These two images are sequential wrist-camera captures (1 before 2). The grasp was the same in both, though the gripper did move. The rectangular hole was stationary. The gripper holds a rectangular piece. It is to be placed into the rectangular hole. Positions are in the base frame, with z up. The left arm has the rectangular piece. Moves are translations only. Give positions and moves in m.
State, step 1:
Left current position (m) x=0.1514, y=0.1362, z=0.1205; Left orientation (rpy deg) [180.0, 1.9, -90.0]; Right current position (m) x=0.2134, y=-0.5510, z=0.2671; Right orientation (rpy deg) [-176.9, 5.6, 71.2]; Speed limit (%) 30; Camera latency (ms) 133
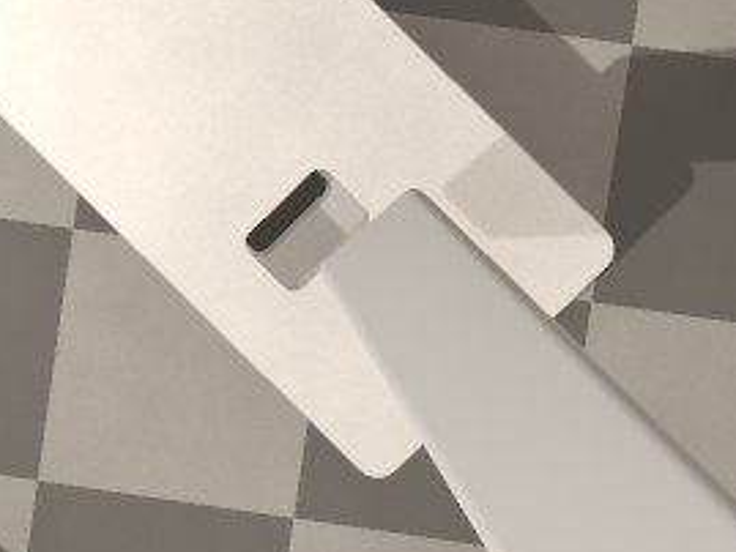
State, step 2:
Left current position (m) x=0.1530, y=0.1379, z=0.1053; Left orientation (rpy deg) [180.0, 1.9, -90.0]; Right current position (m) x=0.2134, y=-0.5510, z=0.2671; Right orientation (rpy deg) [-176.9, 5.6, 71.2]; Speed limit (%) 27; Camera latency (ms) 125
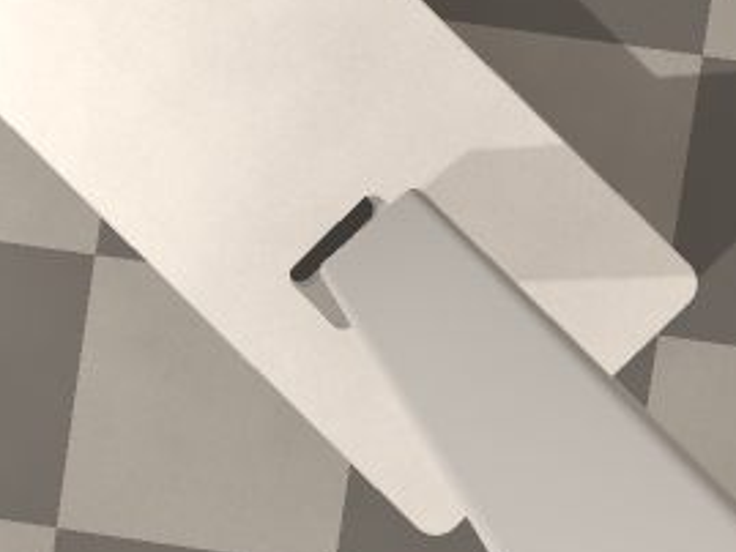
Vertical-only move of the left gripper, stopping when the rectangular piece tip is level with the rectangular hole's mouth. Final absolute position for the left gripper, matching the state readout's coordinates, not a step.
x=0.1530, y=0.1379, z=0.0940
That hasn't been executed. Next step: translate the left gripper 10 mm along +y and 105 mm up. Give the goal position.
x=0.1530, y=0.1479, z=0.2103
